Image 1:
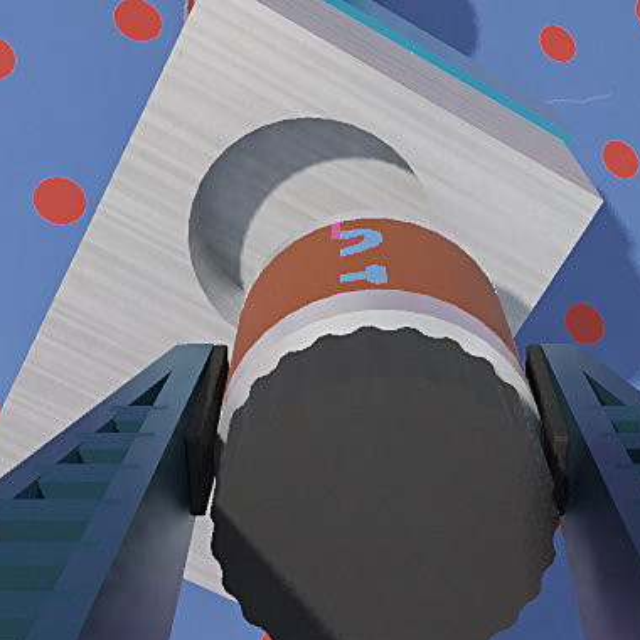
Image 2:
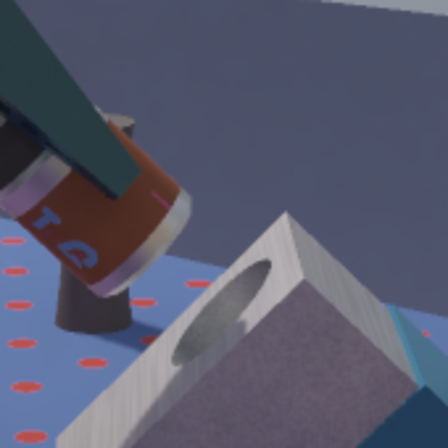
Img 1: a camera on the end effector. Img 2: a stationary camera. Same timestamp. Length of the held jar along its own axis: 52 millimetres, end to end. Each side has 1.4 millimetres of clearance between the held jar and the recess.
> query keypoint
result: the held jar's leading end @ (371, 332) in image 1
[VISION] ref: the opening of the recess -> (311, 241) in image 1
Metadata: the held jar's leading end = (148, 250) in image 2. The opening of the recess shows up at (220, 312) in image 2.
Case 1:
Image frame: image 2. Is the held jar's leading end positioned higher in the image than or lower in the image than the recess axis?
lower

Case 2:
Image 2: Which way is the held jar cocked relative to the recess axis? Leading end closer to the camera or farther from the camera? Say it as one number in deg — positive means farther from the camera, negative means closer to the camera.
1

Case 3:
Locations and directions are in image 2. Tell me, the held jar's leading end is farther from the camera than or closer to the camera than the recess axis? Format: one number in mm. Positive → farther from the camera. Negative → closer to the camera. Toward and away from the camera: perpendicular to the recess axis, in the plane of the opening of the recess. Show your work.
Image 2: leading end at (148, 250), recess at (220, 312)
Image 1: leading end at (371, 332), recess at (311, 241)
Let g be the gap along the axis, d the offset away from image 2's camera, and s the offset downward in image 2
s ≈ 1.1 mm
In image 2 it looks 24.3 mm out along the axis: 0.97 g + 0.23 d = 24.3
In image 1 it looks 9.4 mm across the axis (right is positive): -0.98 d - 0.18 s = 9.4
Solving: g = 27.4 mm, d = -9.8 mm
So: -9.8

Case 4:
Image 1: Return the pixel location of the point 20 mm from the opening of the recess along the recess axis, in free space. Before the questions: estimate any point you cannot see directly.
(306, 285)

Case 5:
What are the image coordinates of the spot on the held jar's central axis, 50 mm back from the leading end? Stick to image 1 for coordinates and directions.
(384, 525)

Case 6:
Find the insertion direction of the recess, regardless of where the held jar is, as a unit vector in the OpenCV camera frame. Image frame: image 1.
[-0.01, -0.43, 0.90]

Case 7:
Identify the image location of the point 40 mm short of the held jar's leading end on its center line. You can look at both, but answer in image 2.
(36, 145)

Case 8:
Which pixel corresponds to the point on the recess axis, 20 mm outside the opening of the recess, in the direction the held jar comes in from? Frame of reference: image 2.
(166, 261)

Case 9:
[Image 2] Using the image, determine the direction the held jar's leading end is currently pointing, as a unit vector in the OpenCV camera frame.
[0.71, 0.67, 0.20]

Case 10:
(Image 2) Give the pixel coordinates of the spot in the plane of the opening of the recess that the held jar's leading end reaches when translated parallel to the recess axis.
(224, 320)

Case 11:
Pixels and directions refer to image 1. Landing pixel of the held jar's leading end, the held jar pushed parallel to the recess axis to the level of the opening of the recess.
(370, 266)
